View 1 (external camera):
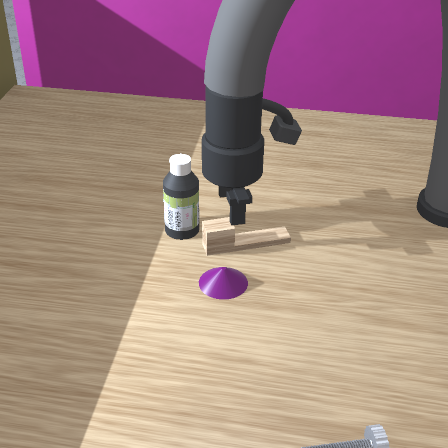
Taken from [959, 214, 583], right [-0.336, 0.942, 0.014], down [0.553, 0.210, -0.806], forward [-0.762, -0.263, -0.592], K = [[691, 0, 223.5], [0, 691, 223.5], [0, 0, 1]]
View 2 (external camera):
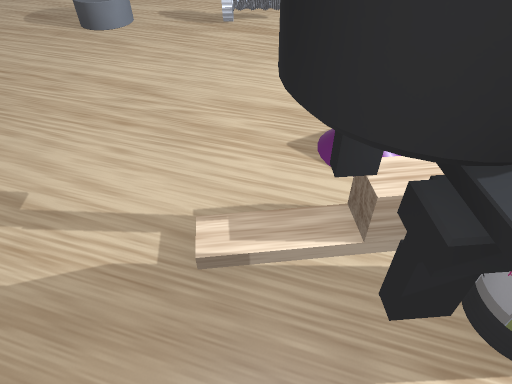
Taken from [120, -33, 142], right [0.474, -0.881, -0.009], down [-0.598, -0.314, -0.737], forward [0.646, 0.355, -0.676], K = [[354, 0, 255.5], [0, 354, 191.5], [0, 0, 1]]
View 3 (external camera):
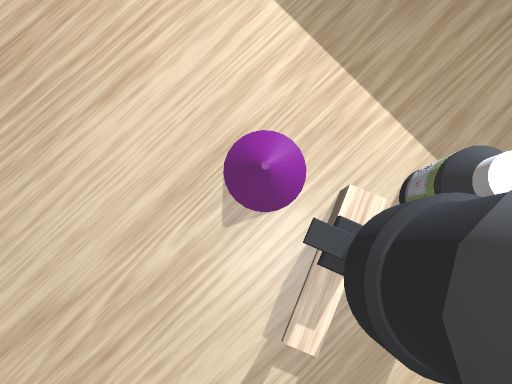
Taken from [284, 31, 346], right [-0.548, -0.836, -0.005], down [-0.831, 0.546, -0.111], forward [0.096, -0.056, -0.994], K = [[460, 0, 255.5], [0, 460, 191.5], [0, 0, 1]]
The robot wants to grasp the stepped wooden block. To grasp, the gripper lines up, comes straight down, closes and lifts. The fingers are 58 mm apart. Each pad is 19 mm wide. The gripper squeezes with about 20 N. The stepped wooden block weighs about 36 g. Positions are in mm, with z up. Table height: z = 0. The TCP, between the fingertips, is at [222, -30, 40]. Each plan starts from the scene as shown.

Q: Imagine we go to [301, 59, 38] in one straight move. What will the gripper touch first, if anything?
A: Nothing

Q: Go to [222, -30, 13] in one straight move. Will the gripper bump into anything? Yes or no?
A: Yes

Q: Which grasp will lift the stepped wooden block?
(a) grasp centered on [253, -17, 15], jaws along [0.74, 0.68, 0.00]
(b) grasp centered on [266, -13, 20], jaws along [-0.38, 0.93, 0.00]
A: (a)

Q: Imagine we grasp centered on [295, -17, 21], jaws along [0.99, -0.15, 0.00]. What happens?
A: A finger hits the stepped wooden block on the way in.

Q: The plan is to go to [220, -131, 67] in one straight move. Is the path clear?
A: No.

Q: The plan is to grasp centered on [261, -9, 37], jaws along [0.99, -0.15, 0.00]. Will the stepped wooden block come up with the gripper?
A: No.

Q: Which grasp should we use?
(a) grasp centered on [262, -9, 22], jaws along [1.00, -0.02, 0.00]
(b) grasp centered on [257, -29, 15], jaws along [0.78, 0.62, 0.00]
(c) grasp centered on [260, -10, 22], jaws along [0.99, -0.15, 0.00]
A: (b)

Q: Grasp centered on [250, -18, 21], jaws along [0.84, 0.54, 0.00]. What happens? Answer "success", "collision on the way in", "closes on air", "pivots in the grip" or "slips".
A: success

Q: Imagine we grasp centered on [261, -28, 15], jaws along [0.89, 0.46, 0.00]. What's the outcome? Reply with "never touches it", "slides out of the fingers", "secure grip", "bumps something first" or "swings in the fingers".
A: secure grip

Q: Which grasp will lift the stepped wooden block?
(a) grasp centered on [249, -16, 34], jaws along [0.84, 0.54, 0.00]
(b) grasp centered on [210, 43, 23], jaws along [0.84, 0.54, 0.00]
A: (a)

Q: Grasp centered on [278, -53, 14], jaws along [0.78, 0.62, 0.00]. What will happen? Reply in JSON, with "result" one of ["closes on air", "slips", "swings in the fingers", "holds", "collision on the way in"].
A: {"result": "collision on the way in"}
